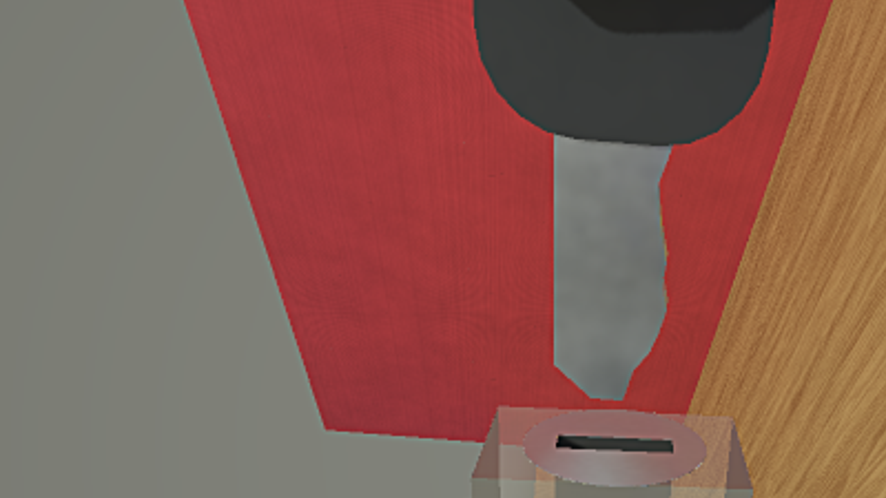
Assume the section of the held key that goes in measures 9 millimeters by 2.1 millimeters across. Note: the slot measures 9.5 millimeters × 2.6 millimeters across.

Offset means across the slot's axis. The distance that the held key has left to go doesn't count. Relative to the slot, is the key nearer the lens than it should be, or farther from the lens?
Farther
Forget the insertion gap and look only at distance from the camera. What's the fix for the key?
Move it toward the camera.
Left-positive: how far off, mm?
0.8 mm
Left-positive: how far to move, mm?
-0.8 mm
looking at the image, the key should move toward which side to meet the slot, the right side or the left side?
the right side
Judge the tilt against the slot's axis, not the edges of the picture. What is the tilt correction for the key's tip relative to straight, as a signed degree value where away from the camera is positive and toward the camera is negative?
-11°
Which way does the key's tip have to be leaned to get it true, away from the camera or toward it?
Toward
